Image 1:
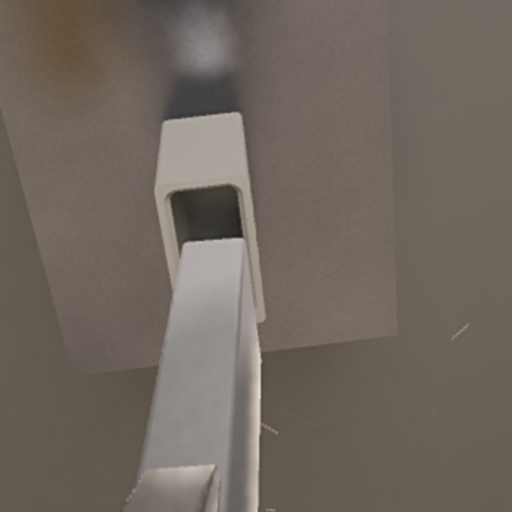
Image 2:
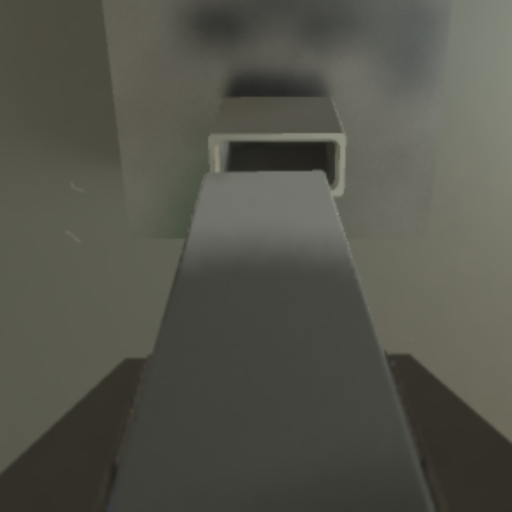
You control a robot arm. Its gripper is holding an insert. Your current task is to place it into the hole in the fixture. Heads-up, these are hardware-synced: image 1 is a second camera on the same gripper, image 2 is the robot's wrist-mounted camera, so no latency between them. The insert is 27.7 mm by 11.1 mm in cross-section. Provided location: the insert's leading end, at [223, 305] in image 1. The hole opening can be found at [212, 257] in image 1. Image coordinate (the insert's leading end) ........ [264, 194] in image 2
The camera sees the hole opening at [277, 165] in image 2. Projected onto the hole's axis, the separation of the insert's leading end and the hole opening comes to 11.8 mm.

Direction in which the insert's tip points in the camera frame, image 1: [0.00, -0.42, 0.91]
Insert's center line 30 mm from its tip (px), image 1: [211, 427]
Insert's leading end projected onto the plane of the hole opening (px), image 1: [221, 268]
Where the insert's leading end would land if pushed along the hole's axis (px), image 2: [265, 170]
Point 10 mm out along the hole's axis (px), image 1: [213, 287]
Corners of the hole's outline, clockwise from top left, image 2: [217, 142], [336, 142], [334, 188], [220, 188]

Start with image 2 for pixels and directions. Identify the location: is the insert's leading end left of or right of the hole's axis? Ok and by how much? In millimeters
Left, 2.8 mm
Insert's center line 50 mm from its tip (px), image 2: [267, 355]

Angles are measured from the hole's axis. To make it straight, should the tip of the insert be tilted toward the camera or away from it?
The tip should be tilted 4.3° toward the camera.

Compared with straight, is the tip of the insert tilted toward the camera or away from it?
The tip is tilted 4.3° away from the camera.

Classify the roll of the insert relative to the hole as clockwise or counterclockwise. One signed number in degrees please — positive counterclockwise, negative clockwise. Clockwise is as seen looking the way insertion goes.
0.0
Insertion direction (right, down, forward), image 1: [-0.08, -0.44, 0.89]
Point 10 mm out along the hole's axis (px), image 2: [277, 184]

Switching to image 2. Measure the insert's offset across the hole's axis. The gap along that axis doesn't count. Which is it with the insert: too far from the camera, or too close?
Too far from the camera, 1.5 mm.
